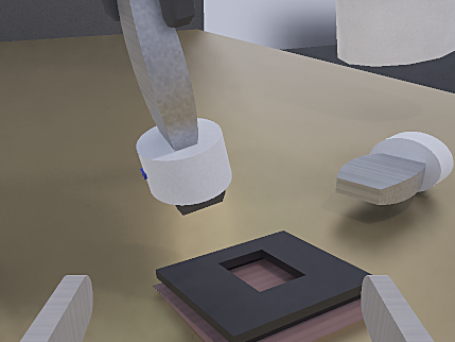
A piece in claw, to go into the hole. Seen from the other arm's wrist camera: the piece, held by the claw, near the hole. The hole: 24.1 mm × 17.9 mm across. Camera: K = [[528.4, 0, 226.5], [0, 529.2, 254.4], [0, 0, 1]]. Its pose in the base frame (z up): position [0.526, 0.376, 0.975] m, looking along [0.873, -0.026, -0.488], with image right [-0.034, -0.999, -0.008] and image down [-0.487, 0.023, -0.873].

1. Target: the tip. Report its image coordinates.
(195, 197)
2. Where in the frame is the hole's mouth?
(260, 269)
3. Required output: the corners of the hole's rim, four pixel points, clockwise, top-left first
(218, 263), (261, 249), (306, 275), (259, 291)
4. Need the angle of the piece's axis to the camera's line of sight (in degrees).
65°
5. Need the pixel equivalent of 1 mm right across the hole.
3.1
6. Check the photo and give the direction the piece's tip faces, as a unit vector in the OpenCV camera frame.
[0.22, 0.82, 0.53]
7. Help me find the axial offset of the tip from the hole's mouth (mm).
24.9 mm
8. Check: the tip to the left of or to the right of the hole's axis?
left
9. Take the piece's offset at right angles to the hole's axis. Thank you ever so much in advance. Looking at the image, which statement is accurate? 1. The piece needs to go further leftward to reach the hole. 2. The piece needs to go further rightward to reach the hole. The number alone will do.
2
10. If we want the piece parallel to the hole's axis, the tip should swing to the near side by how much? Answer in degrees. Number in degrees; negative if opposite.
7
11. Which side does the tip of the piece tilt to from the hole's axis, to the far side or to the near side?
far side
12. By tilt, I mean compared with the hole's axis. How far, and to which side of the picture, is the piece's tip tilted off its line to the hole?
10° to the right
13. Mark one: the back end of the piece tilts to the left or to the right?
left
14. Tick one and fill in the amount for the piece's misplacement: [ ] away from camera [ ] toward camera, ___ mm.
Away from camera, 1.5 mm
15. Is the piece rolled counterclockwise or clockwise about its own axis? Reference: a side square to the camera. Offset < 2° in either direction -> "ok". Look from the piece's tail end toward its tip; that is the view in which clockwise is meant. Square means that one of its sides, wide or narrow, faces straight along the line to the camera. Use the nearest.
counterclockwise
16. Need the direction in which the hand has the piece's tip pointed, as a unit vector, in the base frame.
[0.06, -0.22, -0.97]
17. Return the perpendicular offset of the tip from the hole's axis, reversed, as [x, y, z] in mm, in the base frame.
[-1.8, -19.4, 0.9]
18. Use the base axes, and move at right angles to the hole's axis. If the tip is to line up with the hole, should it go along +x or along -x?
-x
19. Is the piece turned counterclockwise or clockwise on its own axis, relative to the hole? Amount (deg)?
clockwise, 14°
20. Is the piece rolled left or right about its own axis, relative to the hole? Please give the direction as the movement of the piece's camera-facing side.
left
